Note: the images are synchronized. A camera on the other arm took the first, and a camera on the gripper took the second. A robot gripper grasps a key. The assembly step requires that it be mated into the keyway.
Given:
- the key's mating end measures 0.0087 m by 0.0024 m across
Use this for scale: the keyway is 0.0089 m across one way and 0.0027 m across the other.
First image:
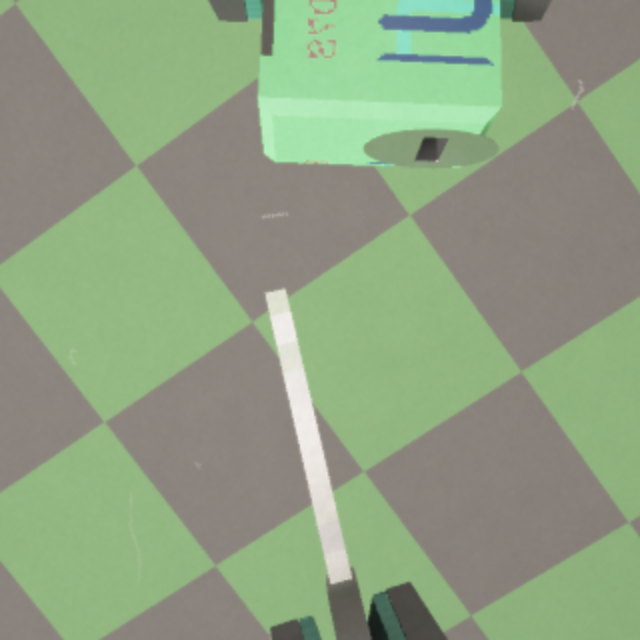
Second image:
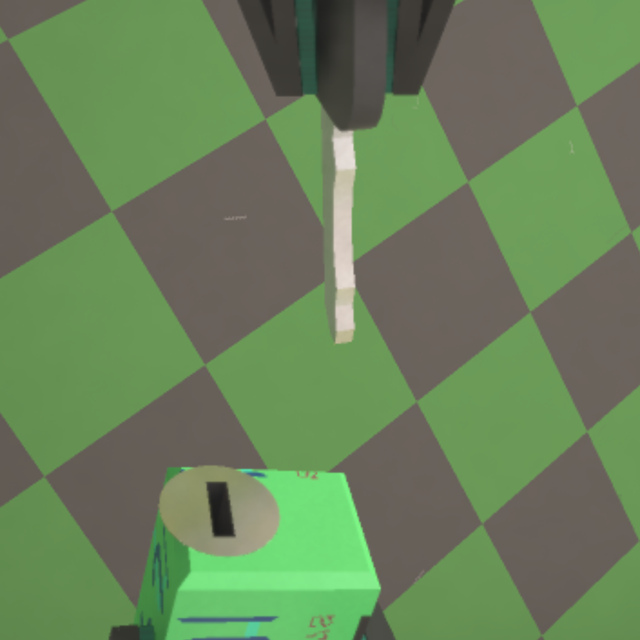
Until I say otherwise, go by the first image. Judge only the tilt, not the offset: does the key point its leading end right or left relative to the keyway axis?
Left

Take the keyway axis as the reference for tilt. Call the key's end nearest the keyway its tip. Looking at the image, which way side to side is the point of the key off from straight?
Left
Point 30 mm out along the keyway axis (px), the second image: (274, 297)
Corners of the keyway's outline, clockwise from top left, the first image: (423, 136), (449, 137), (437, 161), (413, 160)
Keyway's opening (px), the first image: (430, 149)
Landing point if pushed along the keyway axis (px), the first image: (280, 189)
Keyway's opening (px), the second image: (220, 508)
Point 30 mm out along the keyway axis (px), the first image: (430, 437)

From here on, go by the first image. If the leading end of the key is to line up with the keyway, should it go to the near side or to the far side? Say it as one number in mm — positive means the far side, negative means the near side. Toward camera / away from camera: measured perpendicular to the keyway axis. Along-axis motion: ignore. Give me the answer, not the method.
-18

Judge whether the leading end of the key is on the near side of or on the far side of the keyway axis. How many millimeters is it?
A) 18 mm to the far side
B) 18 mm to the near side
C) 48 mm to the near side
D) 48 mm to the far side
A
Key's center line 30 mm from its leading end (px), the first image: (333, 545)
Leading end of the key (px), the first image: (275, 292)
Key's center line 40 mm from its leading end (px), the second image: (338, 56)
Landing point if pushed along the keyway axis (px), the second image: (318, 411)

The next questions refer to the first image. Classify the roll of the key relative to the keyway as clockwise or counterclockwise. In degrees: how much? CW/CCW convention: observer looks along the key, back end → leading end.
Counterclockwise, 1°
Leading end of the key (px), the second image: (340, 337)

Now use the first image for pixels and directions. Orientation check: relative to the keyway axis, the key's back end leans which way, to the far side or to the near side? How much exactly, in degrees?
Far side, 1°
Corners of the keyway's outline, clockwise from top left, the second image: (205, 481), (226, 482), (235, 537), (212, 537)

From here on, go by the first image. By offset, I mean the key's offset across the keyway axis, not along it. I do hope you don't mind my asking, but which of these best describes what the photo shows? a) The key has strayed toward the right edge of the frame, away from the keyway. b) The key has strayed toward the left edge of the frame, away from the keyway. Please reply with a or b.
b
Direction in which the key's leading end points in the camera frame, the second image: [0.01, 0.89, 0.46]

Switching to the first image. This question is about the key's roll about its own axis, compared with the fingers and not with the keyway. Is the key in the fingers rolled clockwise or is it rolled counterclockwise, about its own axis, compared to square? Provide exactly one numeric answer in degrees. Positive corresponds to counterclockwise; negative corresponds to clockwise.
+14
